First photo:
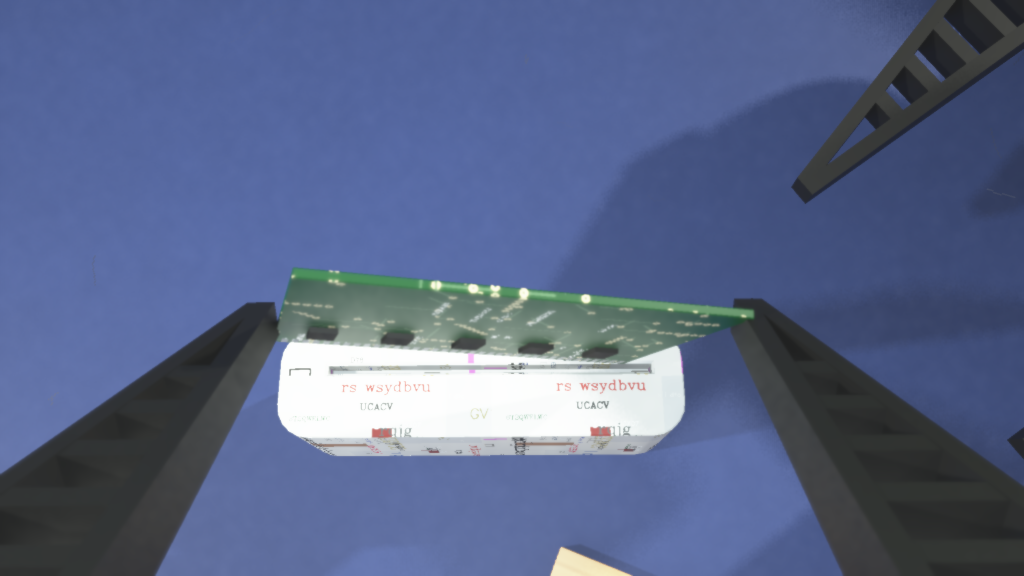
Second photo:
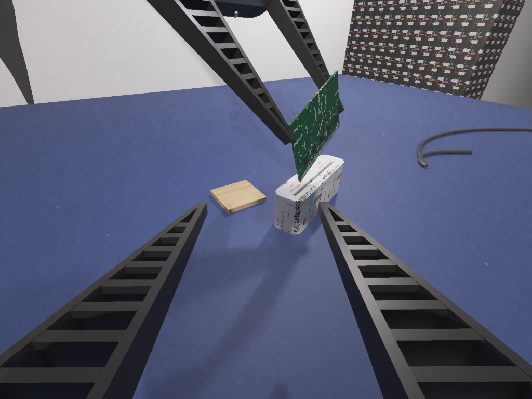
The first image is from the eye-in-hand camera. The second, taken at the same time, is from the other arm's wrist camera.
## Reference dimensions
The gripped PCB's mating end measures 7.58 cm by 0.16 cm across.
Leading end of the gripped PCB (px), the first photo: (459, 349)
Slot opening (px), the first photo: (489, 368)
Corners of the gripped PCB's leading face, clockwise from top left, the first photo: (282, 334), (615, 356), (615, 363), (281, 342)
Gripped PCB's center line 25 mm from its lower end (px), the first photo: (495, 327)
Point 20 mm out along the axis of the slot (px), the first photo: (485, 346)
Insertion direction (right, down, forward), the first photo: [0.01, 0.32, 0.95]
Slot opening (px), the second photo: (315, 176)
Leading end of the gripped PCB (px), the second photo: (320, 152)
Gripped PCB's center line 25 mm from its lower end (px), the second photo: (318, 126)
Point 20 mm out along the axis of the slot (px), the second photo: (318, 154)
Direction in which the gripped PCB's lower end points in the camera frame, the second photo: [0.23, 0.66, 0.71]
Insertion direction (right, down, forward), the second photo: [-0.02, 0.83, 0.55]
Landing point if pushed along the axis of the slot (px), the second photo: (317, 173)
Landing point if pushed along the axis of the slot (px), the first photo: (466, 371)
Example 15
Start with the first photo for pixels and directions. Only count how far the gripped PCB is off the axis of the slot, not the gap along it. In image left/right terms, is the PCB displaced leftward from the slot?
Yes
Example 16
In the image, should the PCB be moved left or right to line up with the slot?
Right
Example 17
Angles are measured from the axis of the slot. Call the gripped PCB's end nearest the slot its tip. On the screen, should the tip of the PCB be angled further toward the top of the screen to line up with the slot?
No
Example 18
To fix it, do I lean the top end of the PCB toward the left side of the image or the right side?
Left side
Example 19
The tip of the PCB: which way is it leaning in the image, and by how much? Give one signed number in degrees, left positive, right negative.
19°
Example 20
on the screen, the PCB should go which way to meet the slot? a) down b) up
b
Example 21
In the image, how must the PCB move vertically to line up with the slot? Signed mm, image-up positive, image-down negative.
+0.9 mm
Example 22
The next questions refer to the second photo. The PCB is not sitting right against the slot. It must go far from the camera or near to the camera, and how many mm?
Near to the camera, by 5.4 mm.
